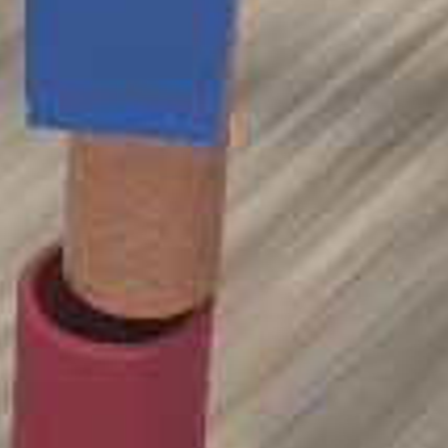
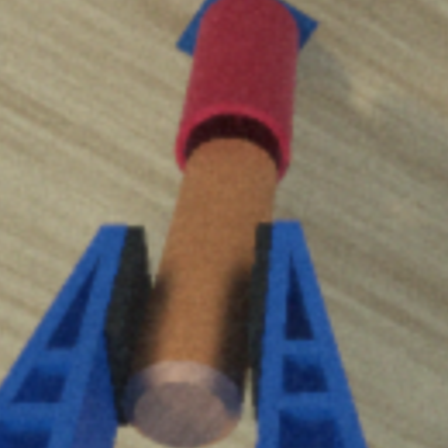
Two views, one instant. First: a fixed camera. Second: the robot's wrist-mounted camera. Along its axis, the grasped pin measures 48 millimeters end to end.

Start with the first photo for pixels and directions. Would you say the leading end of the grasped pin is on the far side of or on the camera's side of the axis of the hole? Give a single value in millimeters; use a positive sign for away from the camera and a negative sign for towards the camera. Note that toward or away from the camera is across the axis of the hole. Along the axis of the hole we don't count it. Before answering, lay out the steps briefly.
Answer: The first photo: tip at (141, 278), hole at (116, 289)
The second photo: tip at (232, 171), hole at (232, 154)
Let g be the gap along the axis, d the offset away from the first photo's camera, and s the offset to the right in the first photo
s ≈ 1.9 mm
In the first photo it looks 0.9 mm out along the axis: 0.77 g + 0.63 d = 0.9
In the second photo it looks 0.3 mm across the axis (right is positive): 0.97 d + 0.22 s = 0.3
Solving: g = 1.3 mm, d = -0.1 mm
Answer: -0.1
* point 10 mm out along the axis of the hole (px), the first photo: (121, 191)
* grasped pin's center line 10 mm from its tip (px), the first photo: (146, 183)
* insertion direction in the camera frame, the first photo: [-0.06, 0.87, 0.49]
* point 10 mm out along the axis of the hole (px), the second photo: (227, 195)
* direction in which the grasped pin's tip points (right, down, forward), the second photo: [-0.05, -0.50, 0.86]
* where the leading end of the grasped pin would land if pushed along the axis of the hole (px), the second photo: (233, 166)
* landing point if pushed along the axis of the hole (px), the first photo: (140, 291)
